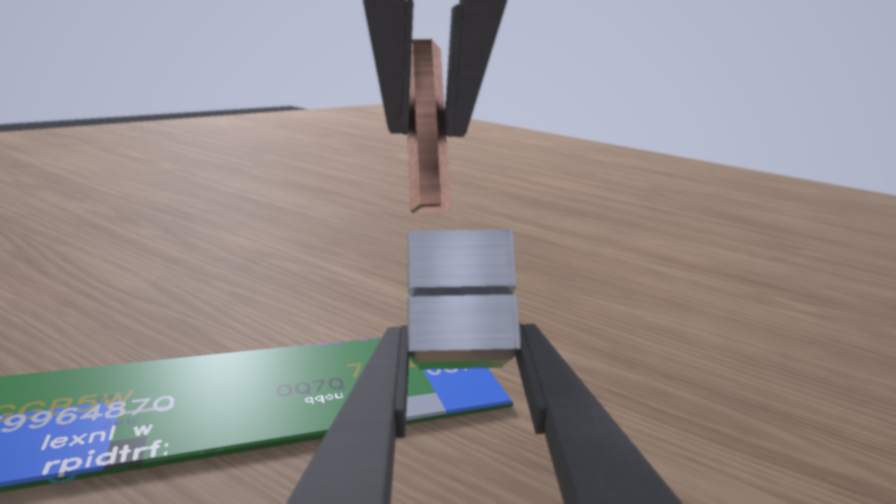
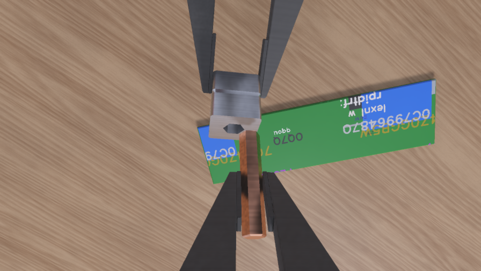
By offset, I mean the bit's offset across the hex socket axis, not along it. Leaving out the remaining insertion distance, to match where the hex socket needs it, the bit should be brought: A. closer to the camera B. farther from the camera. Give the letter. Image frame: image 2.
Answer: B
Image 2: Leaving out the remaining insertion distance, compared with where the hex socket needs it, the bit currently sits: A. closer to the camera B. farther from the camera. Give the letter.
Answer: A
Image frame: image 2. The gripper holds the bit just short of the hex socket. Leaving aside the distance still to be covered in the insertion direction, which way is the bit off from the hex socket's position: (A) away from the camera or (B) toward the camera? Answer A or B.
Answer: B
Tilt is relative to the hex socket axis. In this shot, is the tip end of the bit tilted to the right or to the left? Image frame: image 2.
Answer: It's tilted to the left.
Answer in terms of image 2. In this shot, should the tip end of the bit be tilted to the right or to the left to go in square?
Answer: It should be tilted to the right.
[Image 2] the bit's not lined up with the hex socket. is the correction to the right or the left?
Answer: to the left
